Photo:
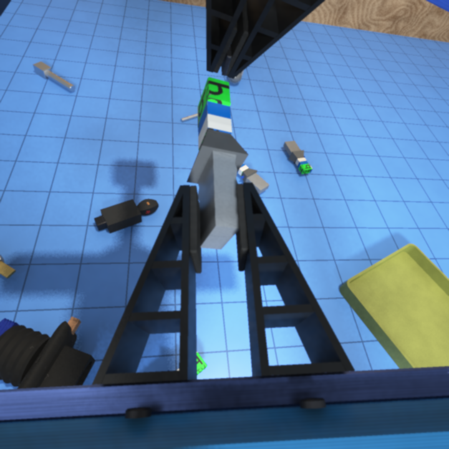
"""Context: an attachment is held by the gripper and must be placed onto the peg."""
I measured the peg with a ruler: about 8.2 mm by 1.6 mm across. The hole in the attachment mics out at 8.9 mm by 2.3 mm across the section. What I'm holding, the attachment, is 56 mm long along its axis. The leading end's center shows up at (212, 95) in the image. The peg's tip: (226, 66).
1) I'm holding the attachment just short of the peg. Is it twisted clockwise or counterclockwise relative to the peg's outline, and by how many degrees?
Clockwise, 5 degrees.
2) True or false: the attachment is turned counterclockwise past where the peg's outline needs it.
False
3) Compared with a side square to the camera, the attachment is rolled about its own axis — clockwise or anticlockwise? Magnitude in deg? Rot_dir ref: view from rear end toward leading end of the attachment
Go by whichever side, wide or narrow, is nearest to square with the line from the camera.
20° clockwise
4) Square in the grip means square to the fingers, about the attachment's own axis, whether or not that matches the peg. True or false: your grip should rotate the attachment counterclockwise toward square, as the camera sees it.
True
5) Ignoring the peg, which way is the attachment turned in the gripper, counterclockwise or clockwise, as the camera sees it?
It's turned clockwise in the gripper.
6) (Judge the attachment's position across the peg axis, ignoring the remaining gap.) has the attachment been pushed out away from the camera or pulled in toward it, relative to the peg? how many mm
pushed out away from the camera, 2.4 mm
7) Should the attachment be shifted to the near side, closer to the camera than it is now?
Yes
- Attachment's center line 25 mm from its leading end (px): (215, 150)
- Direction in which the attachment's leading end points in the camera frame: [-0.05, -0.90, 0.44]
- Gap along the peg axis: 11.3 mm
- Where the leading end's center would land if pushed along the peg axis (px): (211, 73)
